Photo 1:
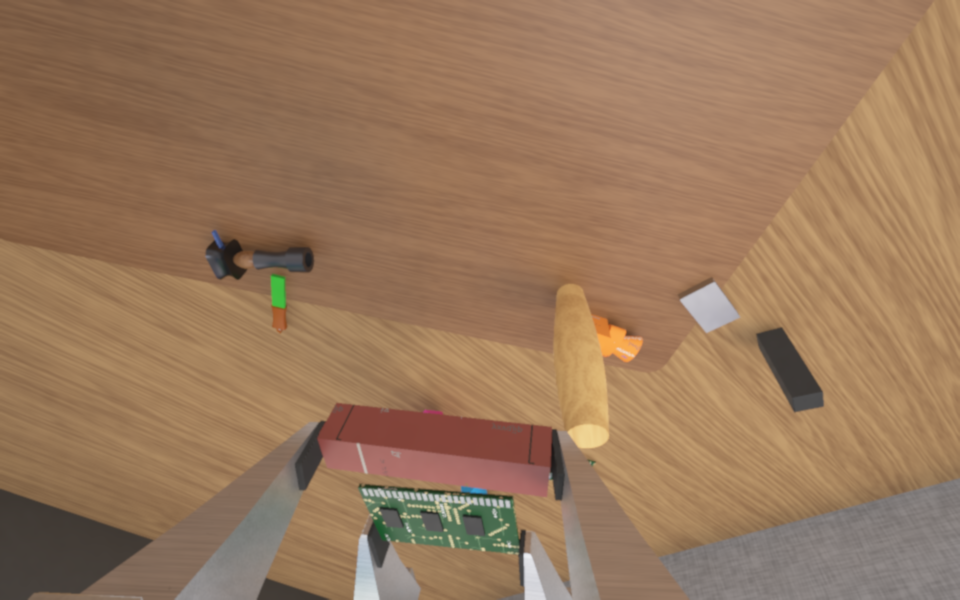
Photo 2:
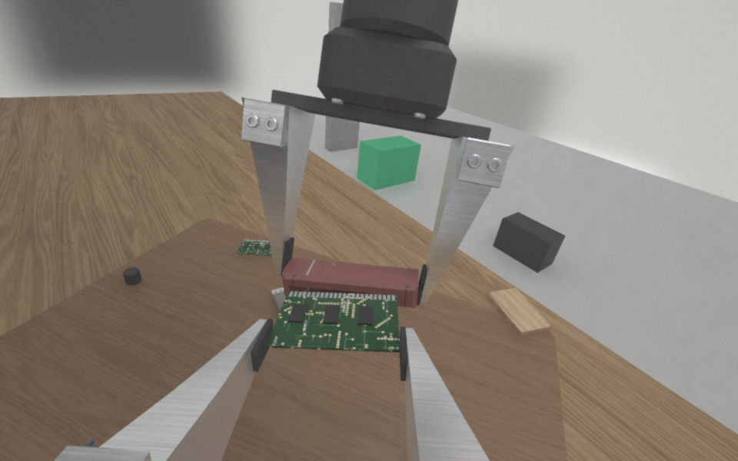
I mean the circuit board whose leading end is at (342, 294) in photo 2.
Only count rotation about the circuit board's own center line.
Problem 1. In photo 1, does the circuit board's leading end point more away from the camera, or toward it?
toward
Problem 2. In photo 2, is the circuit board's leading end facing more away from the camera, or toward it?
away
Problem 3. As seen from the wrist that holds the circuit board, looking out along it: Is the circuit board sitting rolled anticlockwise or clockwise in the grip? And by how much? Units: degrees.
0°
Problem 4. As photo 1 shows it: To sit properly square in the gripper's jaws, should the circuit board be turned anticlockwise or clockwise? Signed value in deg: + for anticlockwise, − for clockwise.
0
